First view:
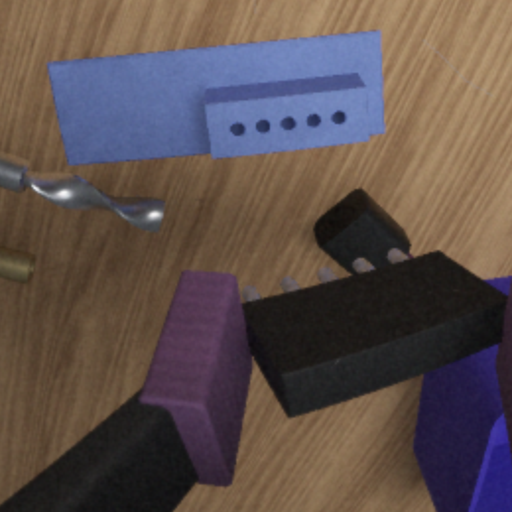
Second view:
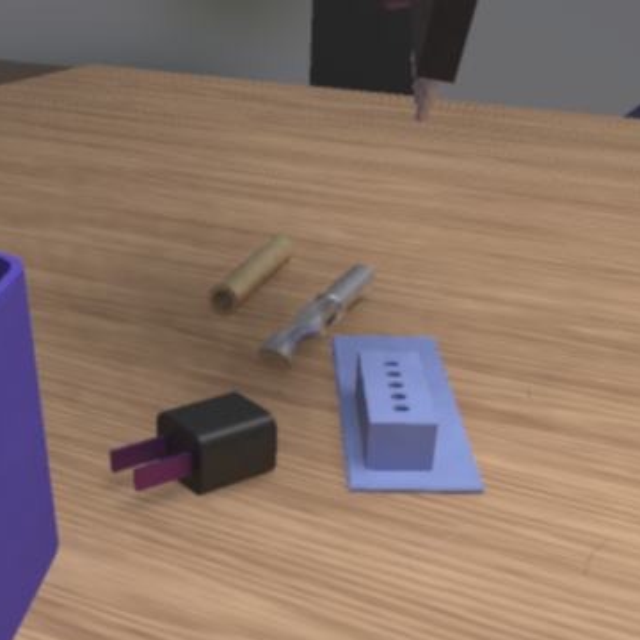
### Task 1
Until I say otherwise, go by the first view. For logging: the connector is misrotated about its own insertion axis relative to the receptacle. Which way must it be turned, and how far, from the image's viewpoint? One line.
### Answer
counterclockwise 2 degrees
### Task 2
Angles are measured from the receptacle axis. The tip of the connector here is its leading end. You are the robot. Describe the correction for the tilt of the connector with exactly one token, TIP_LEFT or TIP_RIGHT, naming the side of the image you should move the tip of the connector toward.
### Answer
TIP_RIGHT
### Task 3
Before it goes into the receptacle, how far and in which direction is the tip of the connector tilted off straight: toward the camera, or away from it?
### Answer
7° away from the camera
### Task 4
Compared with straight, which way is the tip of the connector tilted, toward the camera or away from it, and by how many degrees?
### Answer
Away from the camera, 7°
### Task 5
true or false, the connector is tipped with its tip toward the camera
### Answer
false
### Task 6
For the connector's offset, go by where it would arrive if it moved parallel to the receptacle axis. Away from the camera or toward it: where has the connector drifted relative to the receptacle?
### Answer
Away from it
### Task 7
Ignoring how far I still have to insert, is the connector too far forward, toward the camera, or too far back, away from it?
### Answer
It's too far back.
